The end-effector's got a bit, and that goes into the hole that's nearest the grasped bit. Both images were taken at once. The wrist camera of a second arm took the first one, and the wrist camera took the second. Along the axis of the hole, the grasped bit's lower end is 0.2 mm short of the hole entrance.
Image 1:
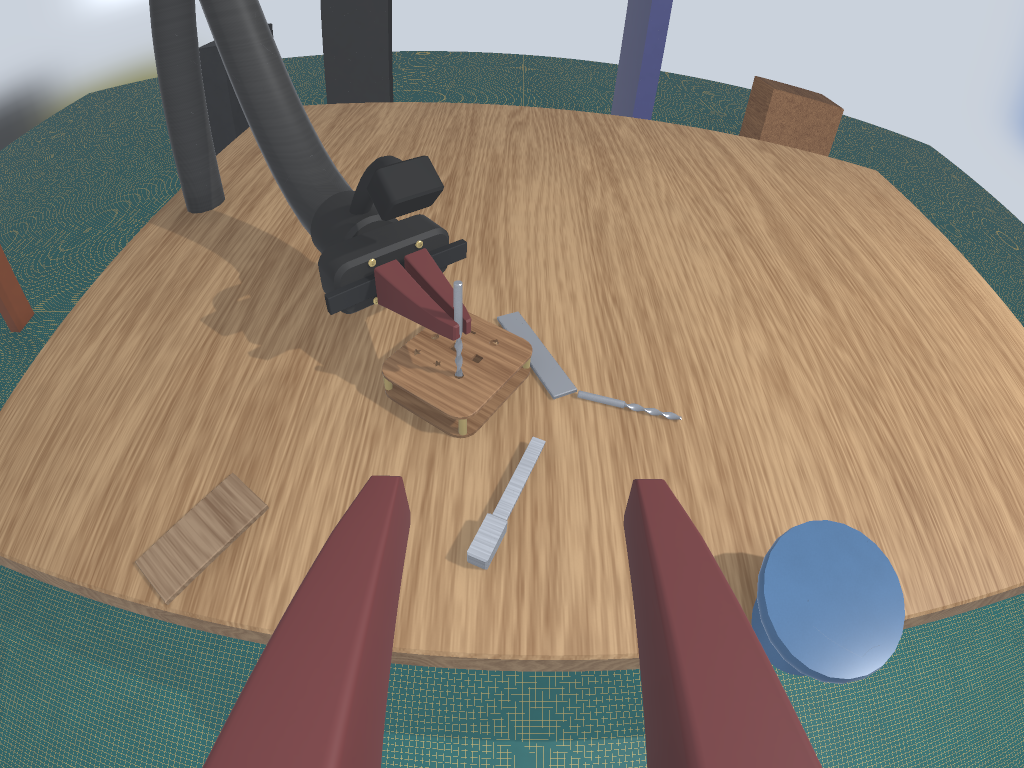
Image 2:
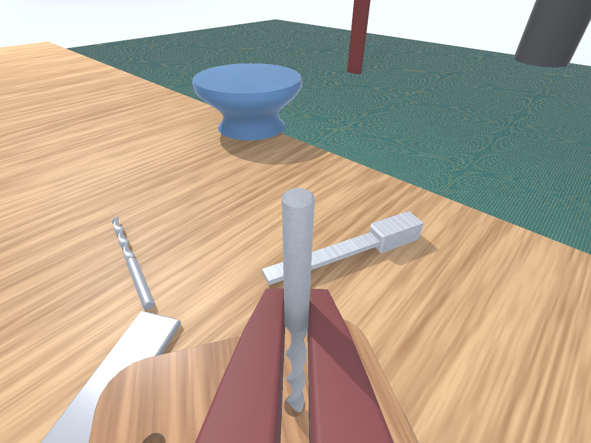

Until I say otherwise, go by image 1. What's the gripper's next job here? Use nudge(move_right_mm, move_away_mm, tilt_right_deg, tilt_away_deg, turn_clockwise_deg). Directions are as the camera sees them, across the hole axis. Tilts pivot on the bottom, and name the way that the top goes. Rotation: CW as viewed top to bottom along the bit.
nudge(0.1, 0.1, 0, 0, 0)
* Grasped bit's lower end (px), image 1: (458, 375)
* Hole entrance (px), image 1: (459, 375)
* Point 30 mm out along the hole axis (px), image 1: (458, 338)
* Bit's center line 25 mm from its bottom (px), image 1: (458, 344)
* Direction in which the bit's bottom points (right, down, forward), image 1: [-0.07, 0.70, 0.71]
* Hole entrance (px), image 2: (294, 405)
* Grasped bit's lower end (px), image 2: (295, 405)
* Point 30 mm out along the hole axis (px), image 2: (295, 345)
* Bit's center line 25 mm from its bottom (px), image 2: (295, 357)
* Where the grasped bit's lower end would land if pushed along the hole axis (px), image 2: (295, 405)
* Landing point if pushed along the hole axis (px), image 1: (458, 375)
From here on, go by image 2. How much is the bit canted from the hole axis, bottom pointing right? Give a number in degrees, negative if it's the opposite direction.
0
